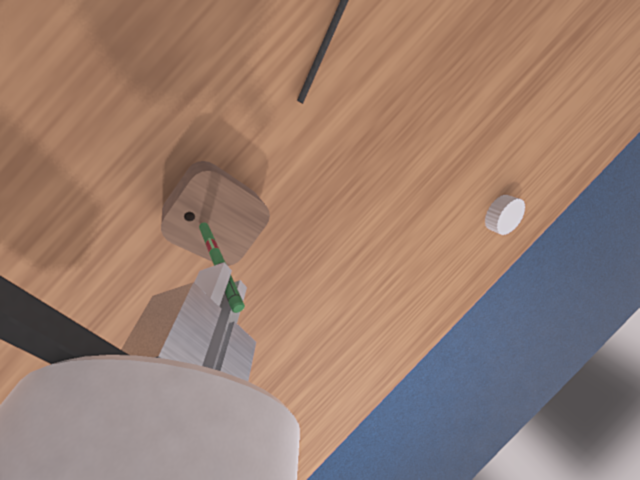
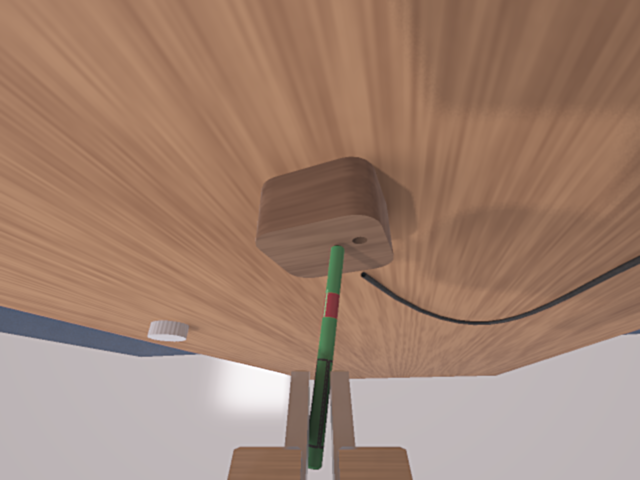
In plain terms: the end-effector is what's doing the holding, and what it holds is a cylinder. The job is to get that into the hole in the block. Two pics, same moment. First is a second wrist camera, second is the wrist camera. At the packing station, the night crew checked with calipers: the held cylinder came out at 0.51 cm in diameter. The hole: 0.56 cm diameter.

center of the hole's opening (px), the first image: x=189, y=216
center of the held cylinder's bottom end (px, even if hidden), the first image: x=203, y=226
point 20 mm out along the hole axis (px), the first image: x=191, y=231
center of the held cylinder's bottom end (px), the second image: x=338, y=247
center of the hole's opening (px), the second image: x=359, y=240
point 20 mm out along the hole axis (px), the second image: x=363, y=291
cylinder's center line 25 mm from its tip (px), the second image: x=330, y=312
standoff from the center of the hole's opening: 1.6 mm
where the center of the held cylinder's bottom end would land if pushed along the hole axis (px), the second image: x=338, y=243
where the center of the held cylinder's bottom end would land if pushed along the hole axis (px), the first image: x=203, y=225

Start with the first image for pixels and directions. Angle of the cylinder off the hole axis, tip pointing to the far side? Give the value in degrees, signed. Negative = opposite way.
-6

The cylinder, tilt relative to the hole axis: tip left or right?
left

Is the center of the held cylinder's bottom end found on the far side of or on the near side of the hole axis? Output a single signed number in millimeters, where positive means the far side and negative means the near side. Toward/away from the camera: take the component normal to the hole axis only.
+6.0

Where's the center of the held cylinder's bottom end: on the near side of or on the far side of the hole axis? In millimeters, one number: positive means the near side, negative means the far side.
-6.0

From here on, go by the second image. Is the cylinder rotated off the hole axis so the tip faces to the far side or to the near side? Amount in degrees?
0°
